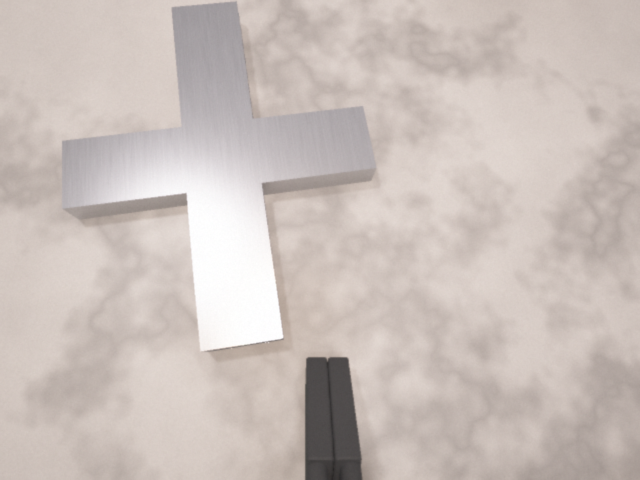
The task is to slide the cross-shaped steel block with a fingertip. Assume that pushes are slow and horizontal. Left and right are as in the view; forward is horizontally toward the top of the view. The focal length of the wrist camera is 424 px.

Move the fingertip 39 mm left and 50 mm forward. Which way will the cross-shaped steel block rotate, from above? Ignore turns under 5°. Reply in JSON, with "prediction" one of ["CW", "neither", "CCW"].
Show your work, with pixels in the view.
The push goes from [326, 377] to [223, 240].
In the view, it goes mostly up.
The center of mass is at [223, 161].
The push's line passes left of the center of mass.
Pushing up, left of the center of mass, turns it clockwise.
Answer: {"prediction": "CW"}

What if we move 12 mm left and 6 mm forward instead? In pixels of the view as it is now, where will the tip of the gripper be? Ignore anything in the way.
[293, 358]
